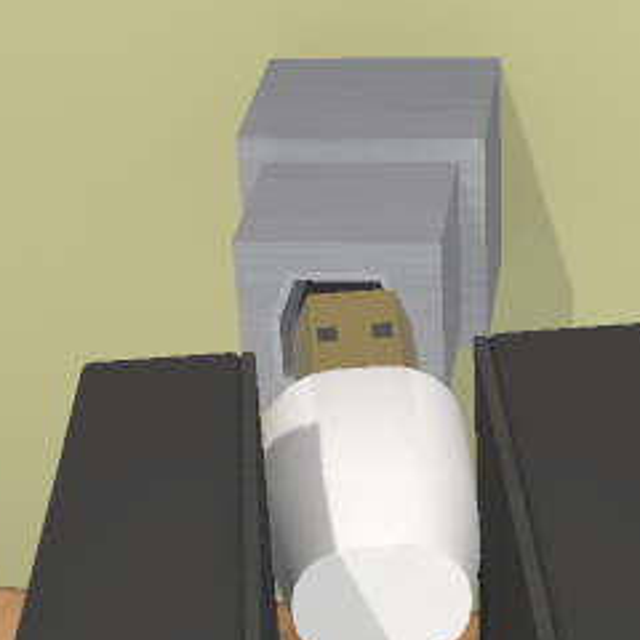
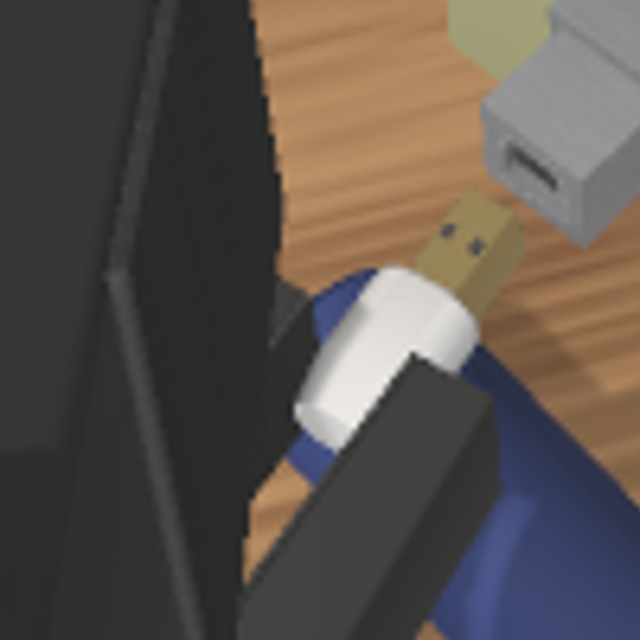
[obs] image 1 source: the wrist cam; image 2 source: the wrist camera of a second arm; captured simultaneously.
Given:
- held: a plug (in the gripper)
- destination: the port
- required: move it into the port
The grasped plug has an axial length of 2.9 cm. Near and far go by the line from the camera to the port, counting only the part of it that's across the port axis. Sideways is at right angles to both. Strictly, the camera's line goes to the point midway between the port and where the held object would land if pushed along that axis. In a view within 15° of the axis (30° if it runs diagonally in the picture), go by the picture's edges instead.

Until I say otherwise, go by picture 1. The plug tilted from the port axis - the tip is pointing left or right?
left

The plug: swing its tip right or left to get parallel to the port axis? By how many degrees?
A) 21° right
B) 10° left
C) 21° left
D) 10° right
D

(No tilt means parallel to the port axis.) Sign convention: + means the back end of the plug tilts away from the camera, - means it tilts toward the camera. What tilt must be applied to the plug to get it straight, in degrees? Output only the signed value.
+3

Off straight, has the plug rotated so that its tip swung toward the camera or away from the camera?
Away from the camera

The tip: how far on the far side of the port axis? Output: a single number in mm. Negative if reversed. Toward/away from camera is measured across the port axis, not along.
-4.7

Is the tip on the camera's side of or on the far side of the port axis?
camera's side

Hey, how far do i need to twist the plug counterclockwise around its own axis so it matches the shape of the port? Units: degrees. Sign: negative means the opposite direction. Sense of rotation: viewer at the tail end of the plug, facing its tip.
0
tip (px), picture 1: (352, 337)
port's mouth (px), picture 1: (340, 330)
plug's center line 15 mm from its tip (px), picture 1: (365, 460)
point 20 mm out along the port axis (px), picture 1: (296, 488)
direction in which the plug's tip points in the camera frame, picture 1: [0.00, -0.53, 0.85]
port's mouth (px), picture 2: (532, 176)
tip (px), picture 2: (493, 216)
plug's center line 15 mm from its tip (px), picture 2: (414, 324)
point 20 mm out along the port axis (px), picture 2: (402, 297)
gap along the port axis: 8.2 mm
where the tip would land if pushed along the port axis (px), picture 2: (546, 167)
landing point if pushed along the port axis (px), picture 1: (368, 279)

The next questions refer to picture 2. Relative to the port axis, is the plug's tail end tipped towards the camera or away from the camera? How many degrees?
5° towards

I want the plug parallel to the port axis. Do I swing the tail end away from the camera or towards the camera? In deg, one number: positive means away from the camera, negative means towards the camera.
5
